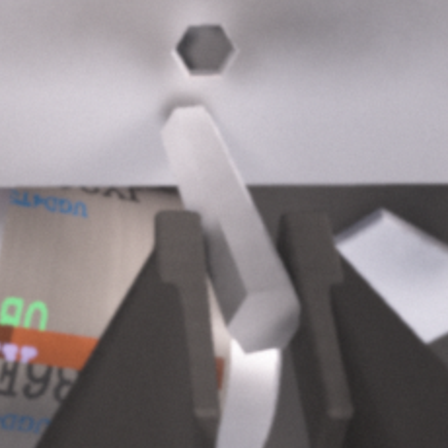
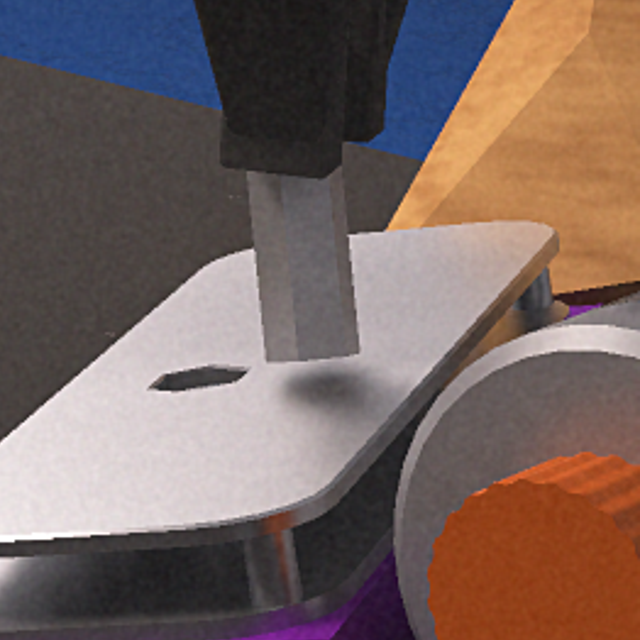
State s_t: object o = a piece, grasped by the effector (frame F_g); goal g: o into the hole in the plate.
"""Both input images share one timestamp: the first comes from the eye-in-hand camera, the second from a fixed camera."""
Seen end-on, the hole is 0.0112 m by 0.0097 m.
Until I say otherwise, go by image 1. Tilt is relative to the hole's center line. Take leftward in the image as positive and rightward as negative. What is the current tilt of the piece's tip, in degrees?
10°
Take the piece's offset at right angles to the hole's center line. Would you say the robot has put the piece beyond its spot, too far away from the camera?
Yes
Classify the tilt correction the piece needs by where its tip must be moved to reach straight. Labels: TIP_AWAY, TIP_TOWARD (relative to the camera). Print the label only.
TIP_AWAY
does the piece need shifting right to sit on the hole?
yes
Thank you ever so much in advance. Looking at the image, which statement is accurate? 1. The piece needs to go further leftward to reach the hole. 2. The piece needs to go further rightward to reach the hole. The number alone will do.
2
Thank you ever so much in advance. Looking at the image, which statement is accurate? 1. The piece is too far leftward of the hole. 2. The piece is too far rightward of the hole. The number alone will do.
1
